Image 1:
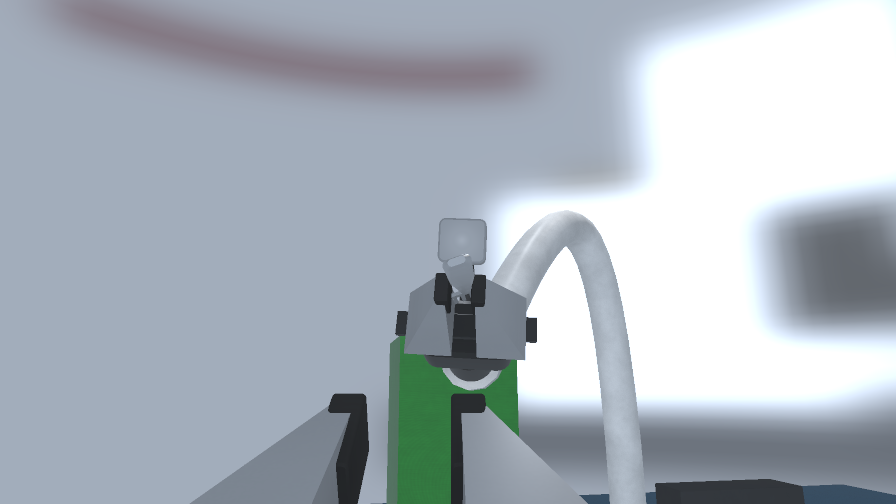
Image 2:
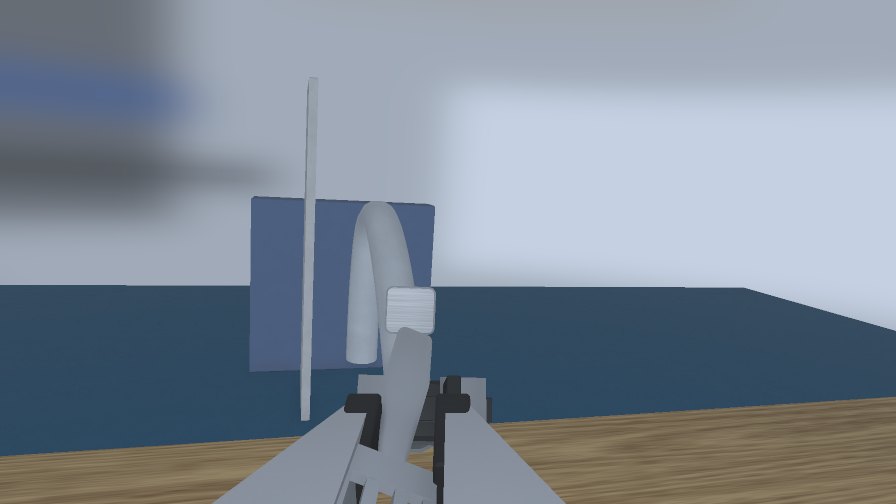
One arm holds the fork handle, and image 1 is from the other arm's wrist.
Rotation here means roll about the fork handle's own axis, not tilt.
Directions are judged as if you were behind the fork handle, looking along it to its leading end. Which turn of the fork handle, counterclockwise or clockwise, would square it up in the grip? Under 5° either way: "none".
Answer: Counterclockwise

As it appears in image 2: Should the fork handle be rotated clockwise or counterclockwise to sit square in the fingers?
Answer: Counterclockwise

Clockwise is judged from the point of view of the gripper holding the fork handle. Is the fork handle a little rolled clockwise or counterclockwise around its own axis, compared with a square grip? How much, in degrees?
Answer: 22° clockwise
